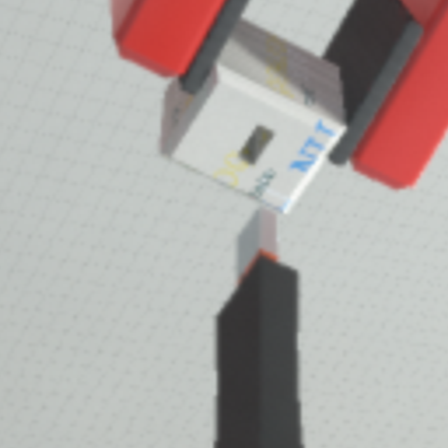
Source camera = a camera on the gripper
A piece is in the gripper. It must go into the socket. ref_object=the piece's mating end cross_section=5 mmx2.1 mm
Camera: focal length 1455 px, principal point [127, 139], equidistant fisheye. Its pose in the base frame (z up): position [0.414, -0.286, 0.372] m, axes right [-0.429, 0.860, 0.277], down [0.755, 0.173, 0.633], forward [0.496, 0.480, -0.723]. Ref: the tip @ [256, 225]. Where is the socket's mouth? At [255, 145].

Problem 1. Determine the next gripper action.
It's lined up and straight, so slide it straight in.
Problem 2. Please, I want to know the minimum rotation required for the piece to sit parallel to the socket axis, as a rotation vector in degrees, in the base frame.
[0, 0, 0]
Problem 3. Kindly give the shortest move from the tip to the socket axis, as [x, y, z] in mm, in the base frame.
[0.0, 0.0, 0.0]
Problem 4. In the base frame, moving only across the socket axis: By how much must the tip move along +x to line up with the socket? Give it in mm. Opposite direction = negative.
0.0
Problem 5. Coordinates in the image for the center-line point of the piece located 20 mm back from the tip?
[256, 345]
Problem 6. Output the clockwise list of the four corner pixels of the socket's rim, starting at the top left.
[258, 123], [276, 132], [253, 166], [235, 158]
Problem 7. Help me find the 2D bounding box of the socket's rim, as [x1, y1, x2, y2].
[235, 123, 276, 166]
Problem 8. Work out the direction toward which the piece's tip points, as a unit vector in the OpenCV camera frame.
[0.07, -0.52, 0.85]
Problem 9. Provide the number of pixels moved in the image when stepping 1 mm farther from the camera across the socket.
7.4
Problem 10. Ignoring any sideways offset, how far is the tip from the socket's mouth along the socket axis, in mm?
16.1 mm
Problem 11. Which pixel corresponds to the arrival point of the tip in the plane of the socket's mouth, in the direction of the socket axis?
[255, 145]
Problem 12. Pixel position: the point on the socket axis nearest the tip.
[257, 225]
